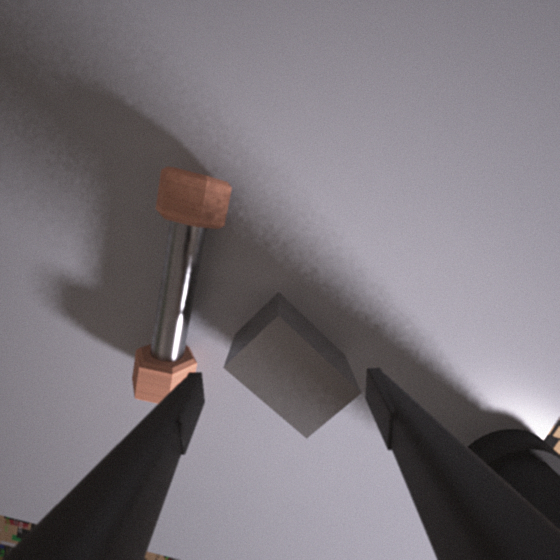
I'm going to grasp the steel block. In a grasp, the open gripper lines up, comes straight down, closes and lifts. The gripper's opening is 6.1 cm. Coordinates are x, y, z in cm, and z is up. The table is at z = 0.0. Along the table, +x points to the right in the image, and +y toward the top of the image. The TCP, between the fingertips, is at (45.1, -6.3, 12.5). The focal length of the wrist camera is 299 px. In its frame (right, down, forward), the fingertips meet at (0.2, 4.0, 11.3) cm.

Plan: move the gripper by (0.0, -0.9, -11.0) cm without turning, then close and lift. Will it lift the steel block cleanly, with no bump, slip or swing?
No

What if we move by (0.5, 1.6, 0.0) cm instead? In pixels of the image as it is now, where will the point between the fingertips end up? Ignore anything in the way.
(299, 346)

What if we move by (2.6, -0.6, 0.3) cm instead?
(353, 403)
